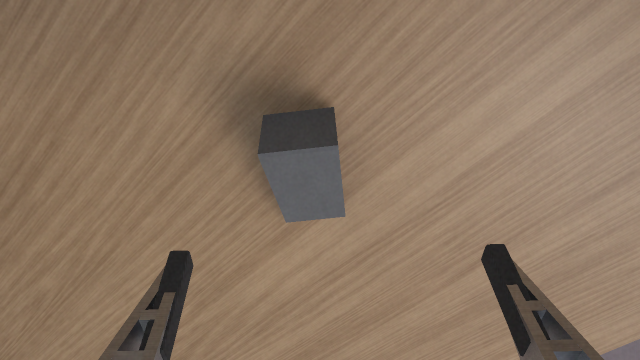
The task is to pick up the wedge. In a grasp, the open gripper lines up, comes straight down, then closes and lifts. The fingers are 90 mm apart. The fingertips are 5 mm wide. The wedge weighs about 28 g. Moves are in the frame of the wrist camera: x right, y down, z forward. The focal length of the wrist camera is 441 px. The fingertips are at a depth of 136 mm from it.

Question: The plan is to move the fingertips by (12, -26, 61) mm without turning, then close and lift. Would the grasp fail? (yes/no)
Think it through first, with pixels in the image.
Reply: Open fingertips: (257, 175) and (458, 172)
Their height above the table: 12 mm
Way in: clear.
The fingers overlap it by 9 mm from their tips.
Width at the pads: 31 mm
Once gripped, the pads press on it about 5° from head-on.
Weight: about 28 g
Center of mass: (305, 166), 3 mm horizontally from the middle of where it's gripped
The pads can hold that.
Answer: no

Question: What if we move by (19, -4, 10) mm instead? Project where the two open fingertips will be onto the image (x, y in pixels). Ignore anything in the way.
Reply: (259, 241) and (529, 236)

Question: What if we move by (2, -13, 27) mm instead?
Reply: (219, 208) and (462, 204)

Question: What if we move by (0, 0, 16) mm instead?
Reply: (205, 249) and (466, 244)

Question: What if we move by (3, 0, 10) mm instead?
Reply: (209, 252) and (479, 247)

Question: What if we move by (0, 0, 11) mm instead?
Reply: (201, 251) and (470, 246)

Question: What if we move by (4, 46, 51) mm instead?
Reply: (235, 345) and (447, 340)

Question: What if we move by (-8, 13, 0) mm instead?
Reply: (167, 300) and (458, 293)
